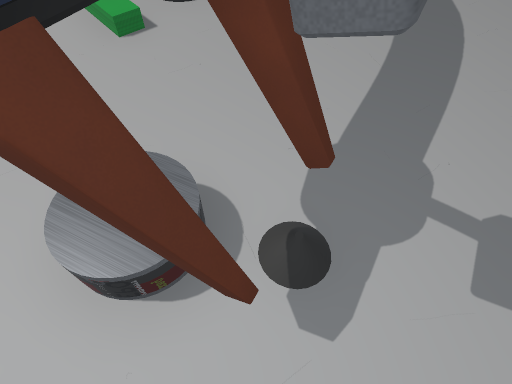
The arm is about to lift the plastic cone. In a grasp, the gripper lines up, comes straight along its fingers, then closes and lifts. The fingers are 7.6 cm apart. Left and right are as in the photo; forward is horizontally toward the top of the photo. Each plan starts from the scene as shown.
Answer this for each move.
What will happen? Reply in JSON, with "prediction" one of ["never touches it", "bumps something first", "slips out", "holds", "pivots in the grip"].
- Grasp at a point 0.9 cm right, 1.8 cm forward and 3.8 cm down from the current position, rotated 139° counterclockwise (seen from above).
{"prediction": "slips out"}
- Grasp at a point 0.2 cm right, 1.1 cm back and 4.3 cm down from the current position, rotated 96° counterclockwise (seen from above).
{"prediction": "never touches it"}
